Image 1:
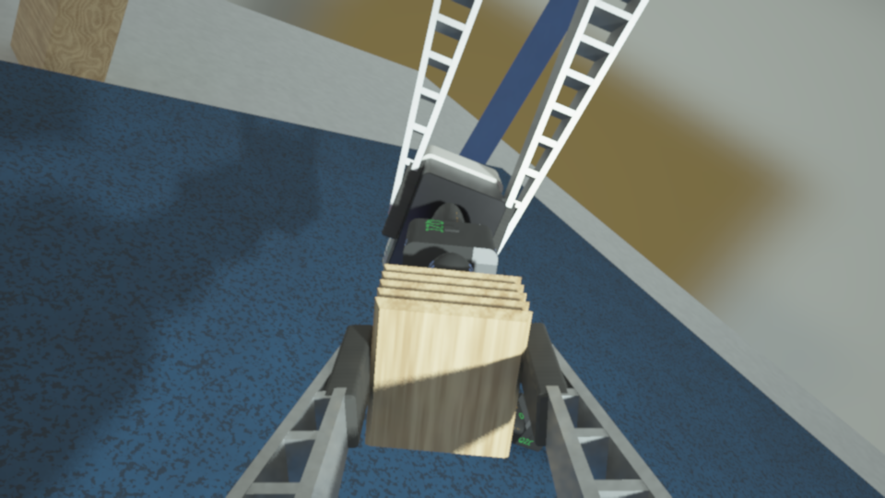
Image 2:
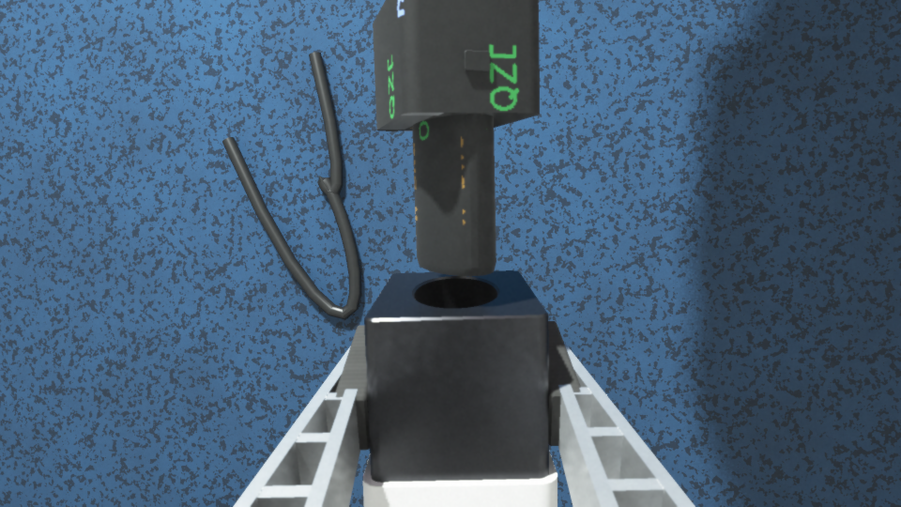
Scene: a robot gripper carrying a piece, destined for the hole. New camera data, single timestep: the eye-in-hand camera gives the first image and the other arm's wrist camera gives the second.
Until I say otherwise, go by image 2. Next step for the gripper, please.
Turn the piece 16° clockwise, as seen from its back end. Move the piece 4.0 mm farther from the camera. Then guide it straight in.
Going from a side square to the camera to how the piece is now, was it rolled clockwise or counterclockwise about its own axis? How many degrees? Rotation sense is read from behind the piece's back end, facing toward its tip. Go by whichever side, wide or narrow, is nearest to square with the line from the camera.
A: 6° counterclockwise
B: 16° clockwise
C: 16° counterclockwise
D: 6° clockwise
C
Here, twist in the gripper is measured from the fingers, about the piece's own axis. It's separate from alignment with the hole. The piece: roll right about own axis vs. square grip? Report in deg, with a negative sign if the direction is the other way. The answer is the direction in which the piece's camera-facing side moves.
-6
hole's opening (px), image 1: [440, 249]
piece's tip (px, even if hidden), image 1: [445, 245]
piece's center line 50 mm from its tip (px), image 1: [445, 303]
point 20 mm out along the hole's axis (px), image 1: [440, 268]
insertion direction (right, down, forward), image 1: [0.00, -0.32, 0.95]
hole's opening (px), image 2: [455, 290]
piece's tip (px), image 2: [454, 265]
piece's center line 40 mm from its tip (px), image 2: [449, 64]
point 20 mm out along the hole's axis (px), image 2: [453, 195]
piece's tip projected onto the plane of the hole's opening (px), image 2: [455, 293]
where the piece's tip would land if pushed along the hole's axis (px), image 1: [445, 240]
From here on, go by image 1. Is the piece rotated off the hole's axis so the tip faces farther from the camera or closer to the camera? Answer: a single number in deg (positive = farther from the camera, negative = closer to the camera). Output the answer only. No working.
-1
